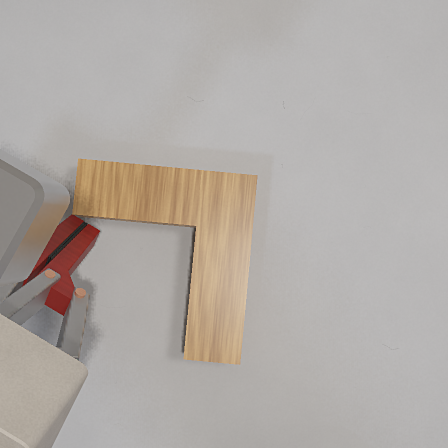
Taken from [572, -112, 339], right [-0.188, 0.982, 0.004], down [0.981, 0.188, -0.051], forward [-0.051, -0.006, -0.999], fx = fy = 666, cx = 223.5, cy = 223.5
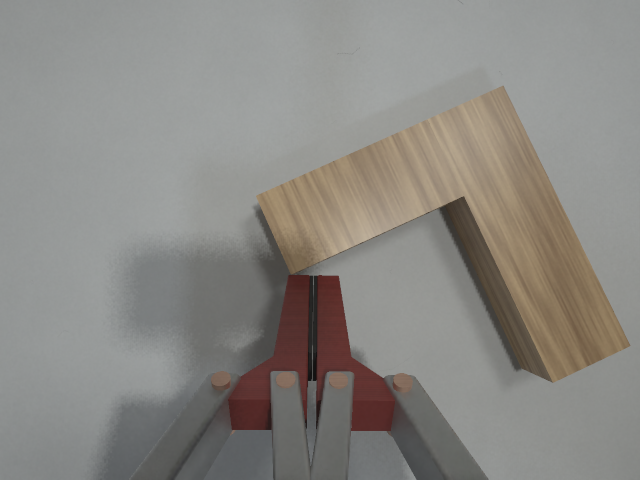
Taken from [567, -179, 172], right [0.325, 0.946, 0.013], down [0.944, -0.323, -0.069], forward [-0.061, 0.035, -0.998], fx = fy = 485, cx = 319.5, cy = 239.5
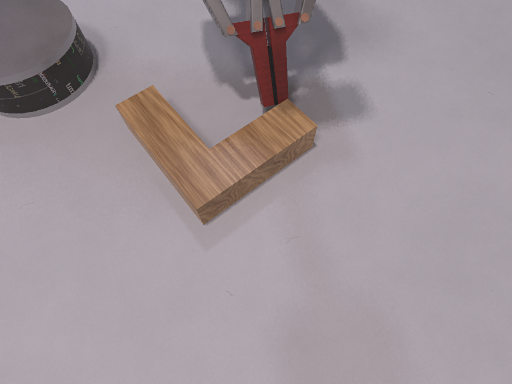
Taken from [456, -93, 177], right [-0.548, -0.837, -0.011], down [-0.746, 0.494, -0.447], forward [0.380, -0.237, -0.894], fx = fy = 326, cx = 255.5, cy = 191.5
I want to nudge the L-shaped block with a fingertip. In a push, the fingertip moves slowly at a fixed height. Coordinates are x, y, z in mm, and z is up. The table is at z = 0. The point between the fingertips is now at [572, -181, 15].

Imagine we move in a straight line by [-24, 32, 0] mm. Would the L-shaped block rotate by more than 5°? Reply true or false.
true
